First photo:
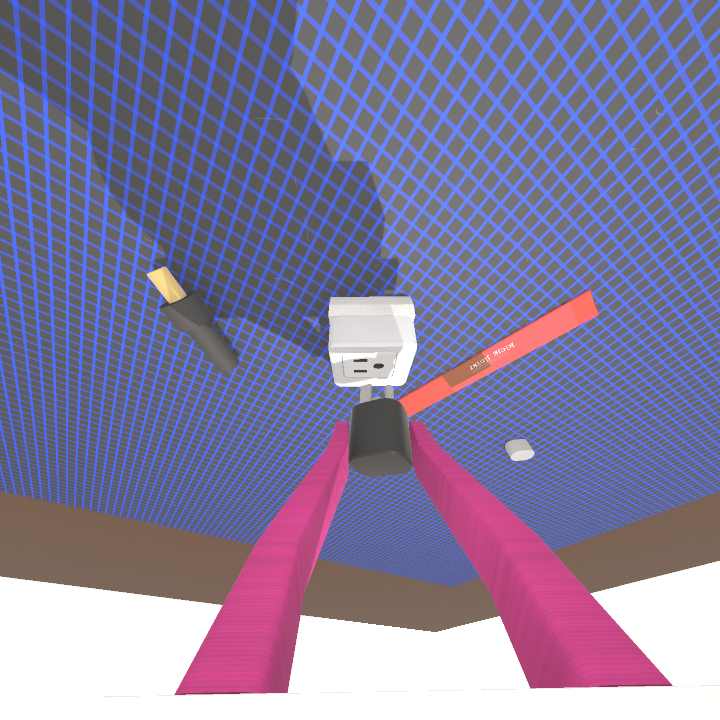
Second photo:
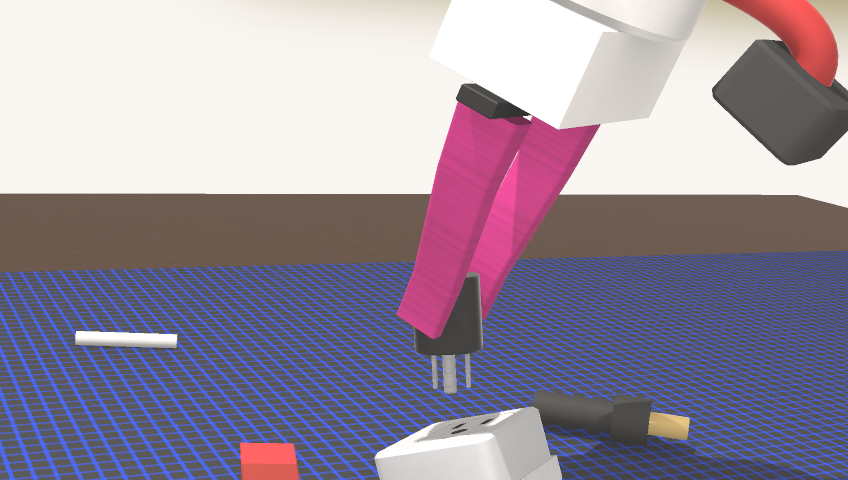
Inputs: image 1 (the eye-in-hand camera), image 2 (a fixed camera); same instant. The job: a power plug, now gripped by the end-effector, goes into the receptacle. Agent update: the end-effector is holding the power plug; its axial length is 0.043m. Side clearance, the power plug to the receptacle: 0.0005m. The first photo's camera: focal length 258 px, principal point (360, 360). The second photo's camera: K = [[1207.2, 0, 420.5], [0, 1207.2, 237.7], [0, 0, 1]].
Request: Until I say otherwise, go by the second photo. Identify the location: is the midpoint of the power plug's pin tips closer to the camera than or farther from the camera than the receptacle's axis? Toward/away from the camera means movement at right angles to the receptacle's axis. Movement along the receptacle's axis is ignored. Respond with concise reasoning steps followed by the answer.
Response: The second photo: tip at (451, 389), receptacle at (466, 427)
The first photo: tip at (379, 389), receptacle at (368, 366)
Let g be the gap along the axis, d the offset away from the second photo's camera, and s the offset to the right in the second photo
s ≈ -1.8 mm
In the second photo it looks 14.9 mm out along the axis: 0.99 g + 0.15 d = 14.9
In the first photo it looks 5.3 mm across the axis (right is positive): -0.87 d - 0.49 s = 5.3
Solving: g = 15.8 mm, d = -5.1 mm
Answer: closer
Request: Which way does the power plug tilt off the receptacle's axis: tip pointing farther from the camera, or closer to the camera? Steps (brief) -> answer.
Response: If it were straight, the power plug would be seen about 83° from end-on
It's seen about 79° from end-on
Its tail end leans 83 - 79 = 4° closer to the camera, so its tip points farther from the camera
Answer: farther
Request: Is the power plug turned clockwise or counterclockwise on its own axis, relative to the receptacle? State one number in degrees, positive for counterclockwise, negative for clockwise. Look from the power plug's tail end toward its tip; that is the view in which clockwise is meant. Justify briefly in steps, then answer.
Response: Across its tip, its midline runs from (432, 390) to (470, 389)
Matched to the receptacle, that would run from (435, 388) to (467, 390)
So it's rolled about 26° counterclockwise
Answer: +26
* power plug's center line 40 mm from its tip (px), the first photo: (380, 458)
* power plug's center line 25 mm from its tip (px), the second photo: (448, 324)
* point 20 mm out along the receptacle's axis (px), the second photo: (453, 376)
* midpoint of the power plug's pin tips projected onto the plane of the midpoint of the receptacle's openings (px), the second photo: (462, 430)
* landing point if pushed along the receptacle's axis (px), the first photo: (377, 365)
